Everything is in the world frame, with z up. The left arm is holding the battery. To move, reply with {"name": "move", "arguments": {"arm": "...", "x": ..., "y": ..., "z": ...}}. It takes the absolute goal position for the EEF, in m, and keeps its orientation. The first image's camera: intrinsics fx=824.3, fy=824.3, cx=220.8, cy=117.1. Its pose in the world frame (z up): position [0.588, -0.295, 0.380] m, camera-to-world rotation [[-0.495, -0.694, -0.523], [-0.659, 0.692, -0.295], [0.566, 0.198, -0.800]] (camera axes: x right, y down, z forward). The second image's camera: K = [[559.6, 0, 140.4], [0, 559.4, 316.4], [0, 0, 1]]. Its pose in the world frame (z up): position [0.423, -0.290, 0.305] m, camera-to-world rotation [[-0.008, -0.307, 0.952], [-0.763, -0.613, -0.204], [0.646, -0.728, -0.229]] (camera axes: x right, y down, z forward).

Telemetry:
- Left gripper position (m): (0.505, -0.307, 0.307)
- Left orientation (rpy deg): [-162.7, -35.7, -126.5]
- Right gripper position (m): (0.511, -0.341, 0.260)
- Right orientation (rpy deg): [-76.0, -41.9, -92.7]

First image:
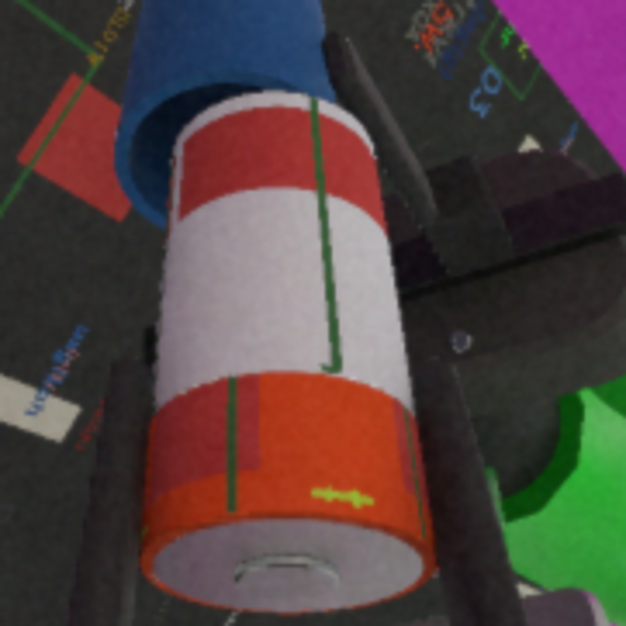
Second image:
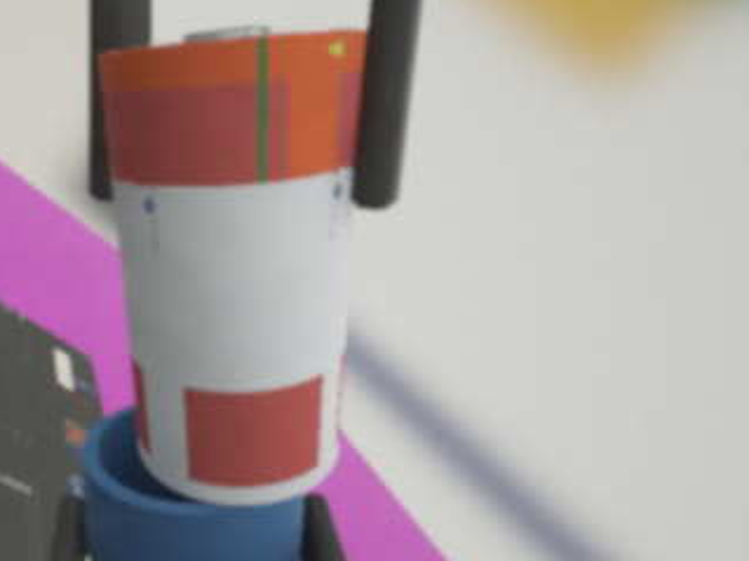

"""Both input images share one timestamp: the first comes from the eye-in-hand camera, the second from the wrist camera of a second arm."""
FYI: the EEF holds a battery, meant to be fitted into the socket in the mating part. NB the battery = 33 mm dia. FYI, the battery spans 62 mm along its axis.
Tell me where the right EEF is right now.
(0.511, -0.341, 0.260)

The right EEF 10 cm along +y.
{"name": "move", "arguments": {"arm": "right", "x": 0.511, "y": -0.241, "z": 0.260}}

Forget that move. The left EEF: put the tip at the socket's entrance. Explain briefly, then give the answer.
Now at (0.505, -0.307, 0.307)
Move by (0.002, 0.004, -0.006)
x: 0.505 + 0.002 = 0.507
y: -0.307 + 0.004 = -0.303
z: 0.307 - 0.006 = 0.301
So: {"name": "move", "arguments": {"arm": "left", "x": 0.507, "y": -0.303, "z": 0.301}}
